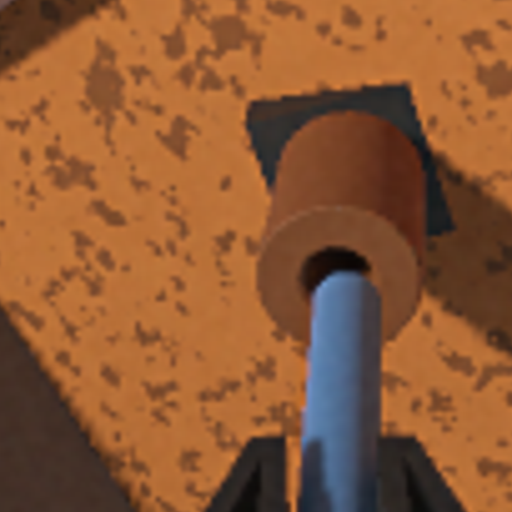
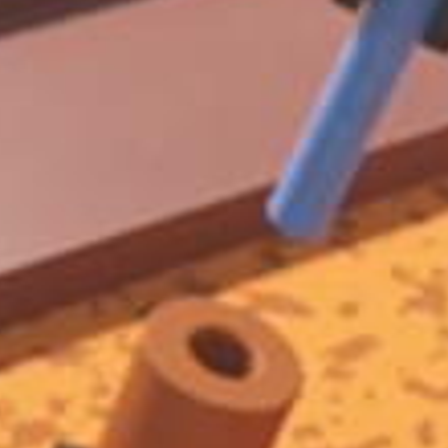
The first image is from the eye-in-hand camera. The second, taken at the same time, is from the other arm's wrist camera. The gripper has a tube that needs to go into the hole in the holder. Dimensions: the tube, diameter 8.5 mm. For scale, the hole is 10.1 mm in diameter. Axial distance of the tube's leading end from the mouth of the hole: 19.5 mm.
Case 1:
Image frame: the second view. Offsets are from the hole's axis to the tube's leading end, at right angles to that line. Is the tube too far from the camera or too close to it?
Too far from the camera, by 9 mm.
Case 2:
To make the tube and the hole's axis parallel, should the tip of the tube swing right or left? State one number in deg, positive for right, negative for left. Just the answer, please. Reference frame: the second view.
2
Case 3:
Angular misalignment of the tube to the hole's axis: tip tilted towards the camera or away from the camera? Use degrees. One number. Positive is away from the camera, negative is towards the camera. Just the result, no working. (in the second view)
0
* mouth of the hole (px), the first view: (338, 282)
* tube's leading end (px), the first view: (347, 302)
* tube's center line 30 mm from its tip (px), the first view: (341, 453)
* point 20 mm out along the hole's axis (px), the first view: (329, 361)
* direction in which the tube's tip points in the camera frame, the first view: [0.08, -0.34, 0.94]
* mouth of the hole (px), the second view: (225, 352)
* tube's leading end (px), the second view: (296, 219)
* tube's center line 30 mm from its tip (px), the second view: (381, 46)
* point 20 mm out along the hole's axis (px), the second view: (273, 242)
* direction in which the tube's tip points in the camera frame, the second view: [-0.40, 0.76, 0.51]
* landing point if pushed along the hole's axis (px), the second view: (250, 323)
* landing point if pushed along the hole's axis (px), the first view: (355, 228)
